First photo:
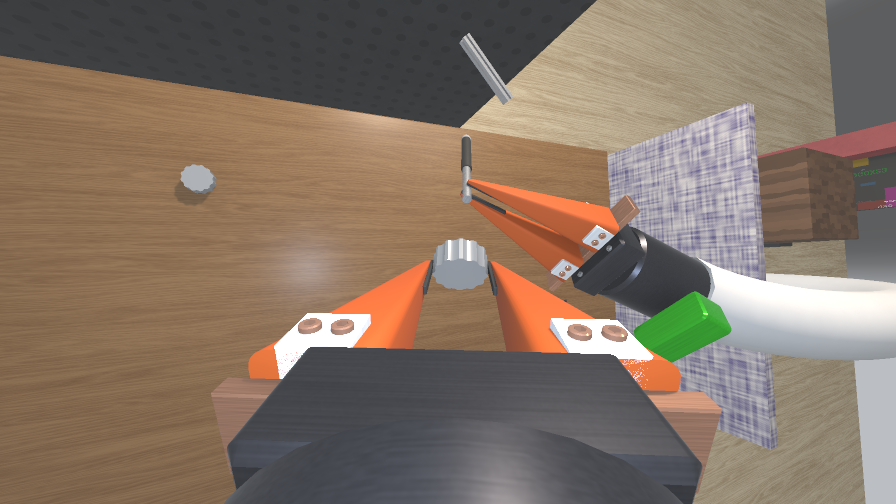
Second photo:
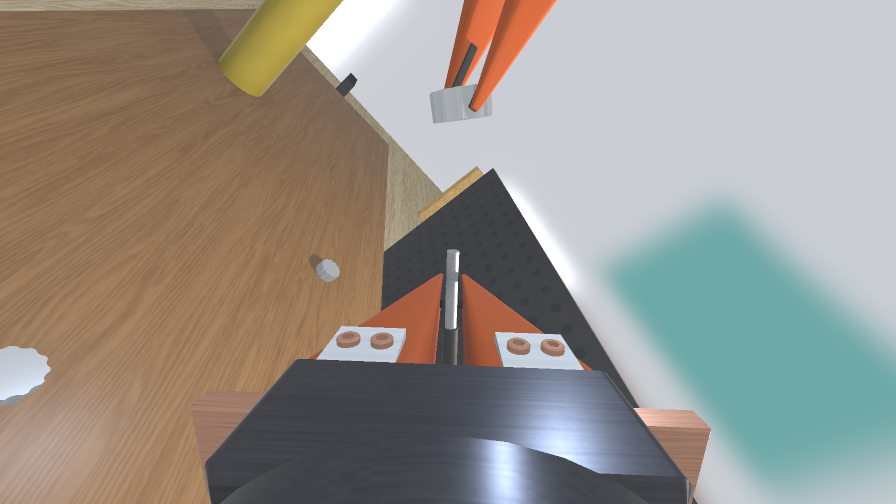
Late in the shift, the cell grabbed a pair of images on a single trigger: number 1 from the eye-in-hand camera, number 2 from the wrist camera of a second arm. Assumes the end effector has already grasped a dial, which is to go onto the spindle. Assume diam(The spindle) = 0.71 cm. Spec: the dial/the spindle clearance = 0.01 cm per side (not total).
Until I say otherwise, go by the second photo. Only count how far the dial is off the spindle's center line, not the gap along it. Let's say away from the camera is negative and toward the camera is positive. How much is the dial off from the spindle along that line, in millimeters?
-6.3 mm
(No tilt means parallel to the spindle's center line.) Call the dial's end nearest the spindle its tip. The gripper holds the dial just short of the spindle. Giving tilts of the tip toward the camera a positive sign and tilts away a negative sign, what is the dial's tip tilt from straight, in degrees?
-4°
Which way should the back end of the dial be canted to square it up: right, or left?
It should be canted right.
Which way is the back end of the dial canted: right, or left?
It's canted left.
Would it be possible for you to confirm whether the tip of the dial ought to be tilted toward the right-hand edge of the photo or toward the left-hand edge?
It ought to be tilted toward the left-hand edge.
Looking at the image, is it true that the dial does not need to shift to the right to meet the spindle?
Yes
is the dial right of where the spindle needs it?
yes
